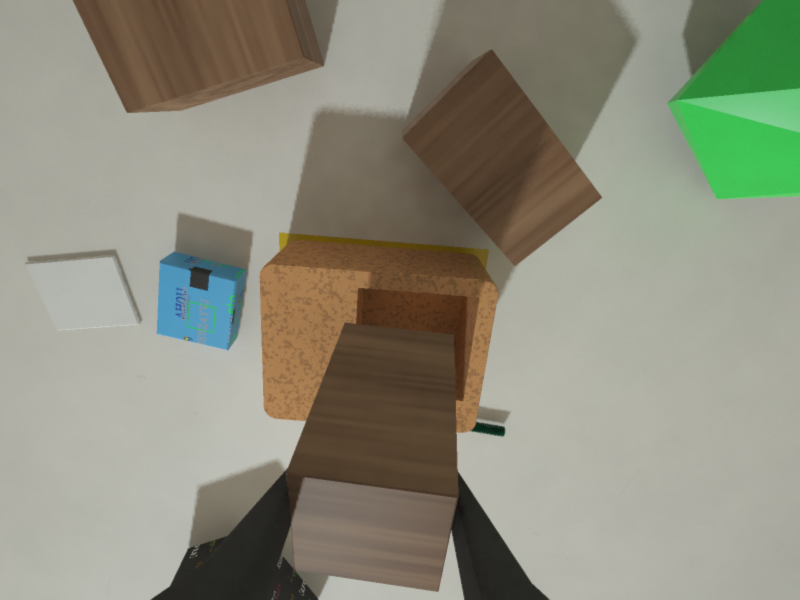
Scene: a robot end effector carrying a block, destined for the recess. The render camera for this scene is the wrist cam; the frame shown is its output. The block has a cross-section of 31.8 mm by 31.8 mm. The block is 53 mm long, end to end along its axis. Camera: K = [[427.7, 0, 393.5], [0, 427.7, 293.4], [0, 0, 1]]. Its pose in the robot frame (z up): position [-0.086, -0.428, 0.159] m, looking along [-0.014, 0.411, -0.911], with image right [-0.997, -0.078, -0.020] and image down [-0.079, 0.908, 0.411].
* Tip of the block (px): x=395, y=371
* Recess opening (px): x=413, y=347
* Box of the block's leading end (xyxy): [344, 321, 453, 415]
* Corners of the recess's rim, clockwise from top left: x=357, y=287, x=479, y=297, x=463, y=401, x=352, y=392
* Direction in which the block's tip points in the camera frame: [0.11, -0.47, 0.88]
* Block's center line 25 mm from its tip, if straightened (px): x=394, y=422
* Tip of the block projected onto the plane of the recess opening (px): x=395, y=349
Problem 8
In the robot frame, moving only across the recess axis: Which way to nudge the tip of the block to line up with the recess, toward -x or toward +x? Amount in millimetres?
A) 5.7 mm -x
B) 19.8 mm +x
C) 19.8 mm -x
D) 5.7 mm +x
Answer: A
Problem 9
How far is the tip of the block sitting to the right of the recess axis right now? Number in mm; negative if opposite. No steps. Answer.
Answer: -5.8
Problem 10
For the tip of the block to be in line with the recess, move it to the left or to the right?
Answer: Right
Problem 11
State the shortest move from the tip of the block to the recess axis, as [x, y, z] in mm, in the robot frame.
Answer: [-5.7, -1.3, -0.1]
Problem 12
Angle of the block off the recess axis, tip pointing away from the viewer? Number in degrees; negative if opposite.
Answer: -8
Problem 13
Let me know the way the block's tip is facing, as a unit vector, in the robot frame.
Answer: [-0.08, -0.08, -0.99]
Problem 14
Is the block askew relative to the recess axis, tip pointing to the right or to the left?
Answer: Right
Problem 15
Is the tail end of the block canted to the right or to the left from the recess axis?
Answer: Left
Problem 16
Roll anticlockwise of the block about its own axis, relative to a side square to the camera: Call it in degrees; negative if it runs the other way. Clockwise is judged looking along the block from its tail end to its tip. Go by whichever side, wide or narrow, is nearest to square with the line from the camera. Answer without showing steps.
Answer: 4
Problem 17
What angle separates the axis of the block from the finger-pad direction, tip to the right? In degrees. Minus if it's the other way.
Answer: 5
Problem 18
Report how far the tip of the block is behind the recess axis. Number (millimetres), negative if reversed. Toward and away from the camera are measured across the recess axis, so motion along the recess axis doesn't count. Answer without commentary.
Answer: 0.7
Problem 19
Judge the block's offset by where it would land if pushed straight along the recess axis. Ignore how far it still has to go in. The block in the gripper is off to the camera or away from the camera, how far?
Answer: Away from the camera, 0.7 mm.
